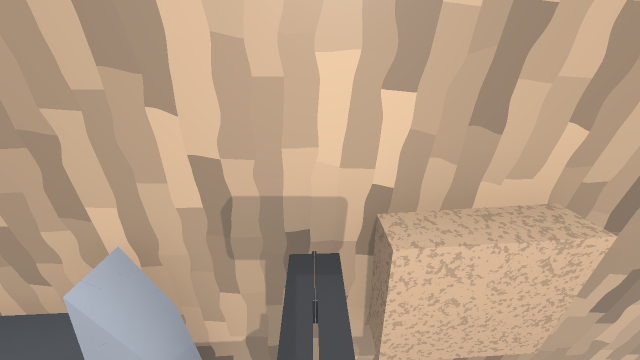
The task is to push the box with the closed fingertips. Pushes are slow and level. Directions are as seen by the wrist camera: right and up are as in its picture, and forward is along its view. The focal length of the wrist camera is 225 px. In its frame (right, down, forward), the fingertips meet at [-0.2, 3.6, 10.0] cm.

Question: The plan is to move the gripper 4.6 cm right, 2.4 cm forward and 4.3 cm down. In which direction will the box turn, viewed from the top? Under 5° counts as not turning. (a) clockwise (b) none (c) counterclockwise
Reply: c

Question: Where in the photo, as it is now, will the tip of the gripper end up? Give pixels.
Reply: [399, 325]

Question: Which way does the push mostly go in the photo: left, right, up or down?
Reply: right

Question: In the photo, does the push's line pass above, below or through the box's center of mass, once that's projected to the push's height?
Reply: Below it

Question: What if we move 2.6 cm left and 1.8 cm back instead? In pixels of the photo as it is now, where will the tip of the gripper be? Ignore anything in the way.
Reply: [241, 280]

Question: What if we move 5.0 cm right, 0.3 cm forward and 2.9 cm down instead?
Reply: [424, 321]

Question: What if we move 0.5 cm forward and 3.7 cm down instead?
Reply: [314, 336]

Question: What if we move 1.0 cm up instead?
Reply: [314, 240]

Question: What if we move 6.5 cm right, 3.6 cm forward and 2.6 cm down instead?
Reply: [423, 283]
